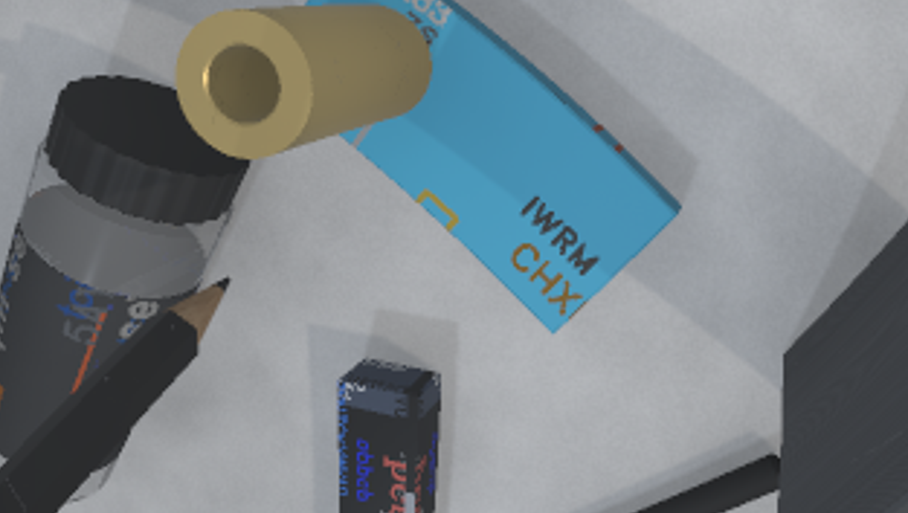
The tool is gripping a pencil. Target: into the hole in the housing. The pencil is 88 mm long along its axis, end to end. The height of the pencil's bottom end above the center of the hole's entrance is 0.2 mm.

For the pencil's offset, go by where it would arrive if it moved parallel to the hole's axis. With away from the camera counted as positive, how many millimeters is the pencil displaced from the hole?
15.9 mm
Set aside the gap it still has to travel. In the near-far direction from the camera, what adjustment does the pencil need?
Move it nearer the camera.
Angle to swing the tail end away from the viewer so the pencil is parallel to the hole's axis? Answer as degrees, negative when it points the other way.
-1
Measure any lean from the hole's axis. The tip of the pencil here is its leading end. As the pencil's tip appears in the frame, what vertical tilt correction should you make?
Tip tilted down
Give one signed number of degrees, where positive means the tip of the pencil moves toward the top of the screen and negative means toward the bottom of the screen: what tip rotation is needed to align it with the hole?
-11
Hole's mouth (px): [241, 84]
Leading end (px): [228, 279]
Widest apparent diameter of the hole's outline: 81 px
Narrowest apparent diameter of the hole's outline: 70 px
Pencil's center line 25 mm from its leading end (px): [145, 365]
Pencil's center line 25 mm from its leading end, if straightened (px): [130, 333]
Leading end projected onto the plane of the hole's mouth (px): [229, 279]
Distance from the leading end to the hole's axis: 31.2 mm
